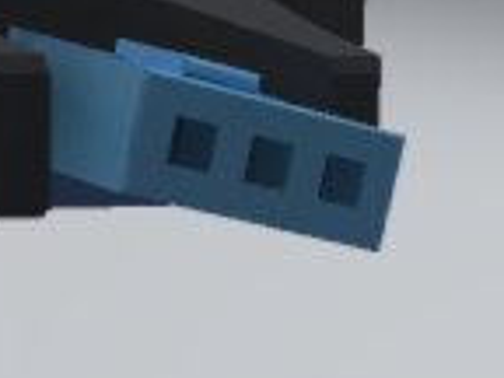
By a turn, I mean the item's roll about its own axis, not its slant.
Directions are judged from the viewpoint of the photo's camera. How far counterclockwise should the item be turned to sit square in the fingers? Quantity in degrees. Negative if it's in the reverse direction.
13
